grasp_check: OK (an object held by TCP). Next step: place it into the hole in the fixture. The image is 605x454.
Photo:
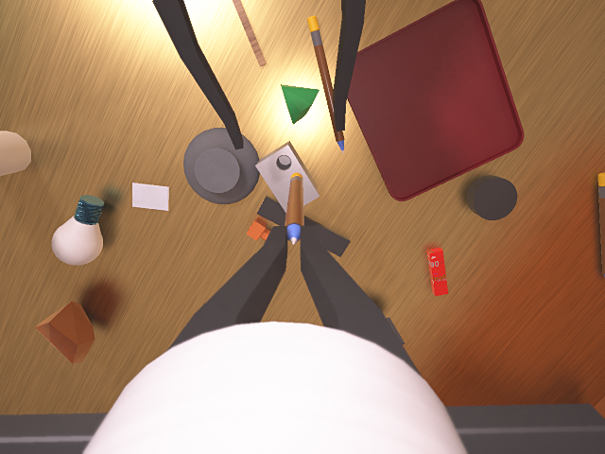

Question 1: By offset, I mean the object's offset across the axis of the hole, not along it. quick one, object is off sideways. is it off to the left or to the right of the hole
to the right
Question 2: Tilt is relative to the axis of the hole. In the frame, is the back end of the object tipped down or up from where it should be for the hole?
down
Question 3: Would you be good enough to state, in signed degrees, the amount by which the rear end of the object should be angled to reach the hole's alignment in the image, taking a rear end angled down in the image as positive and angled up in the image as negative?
-2°
